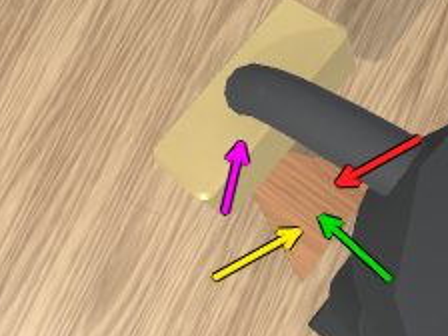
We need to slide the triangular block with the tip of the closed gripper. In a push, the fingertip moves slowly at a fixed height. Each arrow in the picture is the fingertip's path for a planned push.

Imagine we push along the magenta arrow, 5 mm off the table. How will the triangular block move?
It slides, and turns clockwise by about 20° (seen from above).

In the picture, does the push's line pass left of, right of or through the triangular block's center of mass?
Left of it

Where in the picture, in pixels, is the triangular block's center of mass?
[299, 197]
